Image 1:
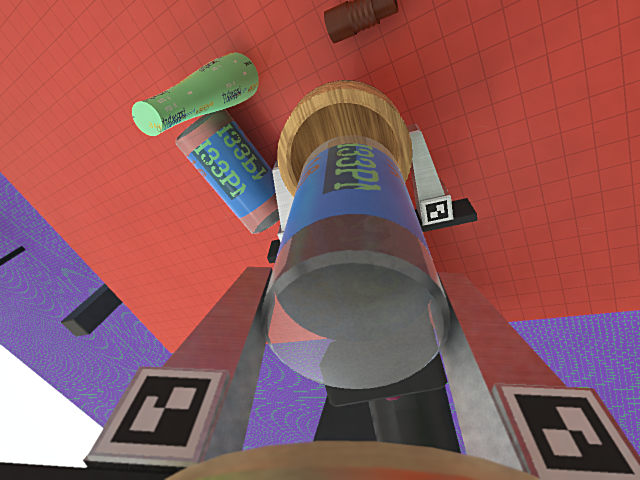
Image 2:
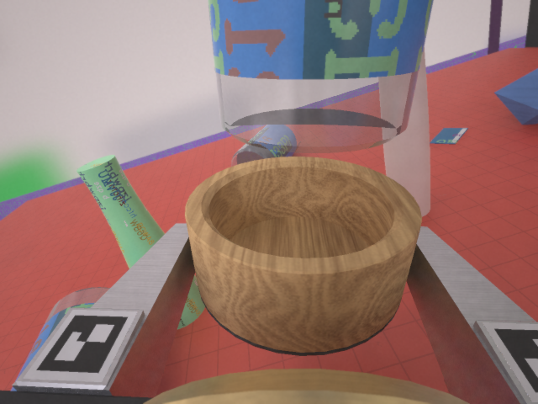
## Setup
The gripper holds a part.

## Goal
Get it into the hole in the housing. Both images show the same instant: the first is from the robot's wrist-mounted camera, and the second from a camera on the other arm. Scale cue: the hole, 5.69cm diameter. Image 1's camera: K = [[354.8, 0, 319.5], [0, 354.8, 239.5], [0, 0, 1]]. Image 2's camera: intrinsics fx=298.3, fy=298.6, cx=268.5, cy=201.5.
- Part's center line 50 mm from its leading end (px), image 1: (351,239)
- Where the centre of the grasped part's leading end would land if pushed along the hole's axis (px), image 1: (349,166)
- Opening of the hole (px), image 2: (299,195)
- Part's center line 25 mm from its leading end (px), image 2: (315,14)
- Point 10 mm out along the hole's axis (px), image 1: (343,167)
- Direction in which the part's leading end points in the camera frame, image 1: [0.06, -0.53, 0.85]
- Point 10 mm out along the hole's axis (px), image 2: (300,165)
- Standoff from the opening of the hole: 23.0 mm
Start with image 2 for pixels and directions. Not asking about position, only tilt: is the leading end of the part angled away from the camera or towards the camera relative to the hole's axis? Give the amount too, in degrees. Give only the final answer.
0°
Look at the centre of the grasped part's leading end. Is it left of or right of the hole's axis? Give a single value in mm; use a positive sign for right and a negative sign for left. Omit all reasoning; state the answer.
2.4
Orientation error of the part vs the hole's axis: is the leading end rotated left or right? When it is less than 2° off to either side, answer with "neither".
neither
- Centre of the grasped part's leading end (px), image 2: (310,125)
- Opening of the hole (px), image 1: (344,160)
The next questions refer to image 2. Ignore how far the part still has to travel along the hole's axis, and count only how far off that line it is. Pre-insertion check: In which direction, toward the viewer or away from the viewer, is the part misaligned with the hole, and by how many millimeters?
Toward the viewer, 3.8 mm
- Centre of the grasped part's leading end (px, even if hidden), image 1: (350,183)
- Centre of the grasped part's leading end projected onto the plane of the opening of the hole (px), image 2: (306,201)
